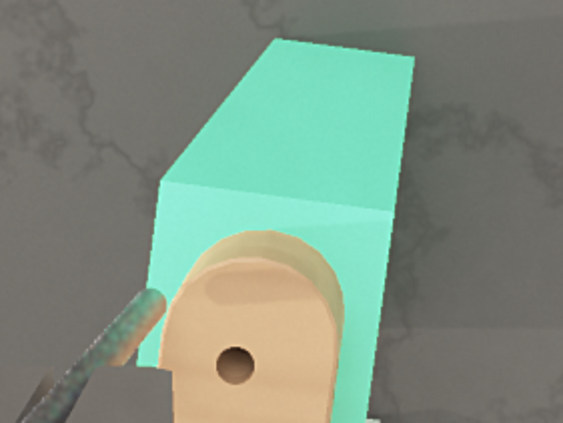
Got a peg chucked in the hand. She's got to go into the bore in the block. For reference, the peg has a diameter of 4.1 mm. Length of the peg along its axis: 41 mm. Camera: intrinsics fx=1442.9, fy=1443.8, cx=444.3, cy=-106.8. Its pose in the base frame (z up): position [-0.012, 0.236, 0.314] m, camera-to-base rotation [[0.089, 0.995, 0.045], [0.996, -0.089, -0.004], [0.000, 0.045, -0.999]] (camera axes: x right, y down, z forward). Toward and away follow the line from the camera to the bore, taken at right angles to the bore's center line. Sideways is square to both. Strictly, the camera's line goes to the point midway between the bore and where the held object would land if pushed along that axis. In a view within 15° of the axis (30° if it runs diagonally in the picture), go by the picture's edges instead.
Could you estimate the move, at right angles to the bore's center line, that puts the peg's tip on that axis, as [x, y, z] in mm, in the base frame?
[9.8, 8.6, 0.0]
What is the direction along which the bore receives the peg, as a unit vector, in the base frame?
[0.00, 0.00, -1.00]
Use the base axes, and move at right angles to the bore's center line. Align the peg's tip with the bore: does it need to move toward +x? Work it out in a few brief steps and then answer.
Move to the right ≈ 12.4 mm, along [0.52, 0.85, 0.00]
Move away from the viewer ≈ 3.8 mm, along [0.85, -0.52, 0.00]
x: 12.4 × 0.52 + 3.8 × 0.85 = 9.7 mm
Answer: Yes
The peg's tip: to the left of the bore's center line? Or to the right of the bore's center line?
Left
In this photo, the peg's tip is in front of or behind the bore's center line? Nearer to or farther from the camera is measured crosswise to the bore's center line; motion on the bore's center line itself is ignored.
In front
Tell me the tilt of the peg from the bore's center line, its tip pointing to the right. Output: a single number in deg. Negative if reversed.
4
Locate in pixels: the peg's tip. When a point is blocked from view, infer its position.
[150, 304]
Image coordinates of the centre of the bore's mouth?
[235, 365]
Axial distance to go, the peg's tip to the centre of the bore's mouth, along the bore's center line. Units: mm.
4.2 mm
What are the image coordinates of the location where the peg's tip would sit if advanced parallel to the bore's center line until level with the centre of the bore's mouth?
[157, 293]
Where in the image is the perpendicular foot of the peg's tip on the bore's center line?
[230, 378]
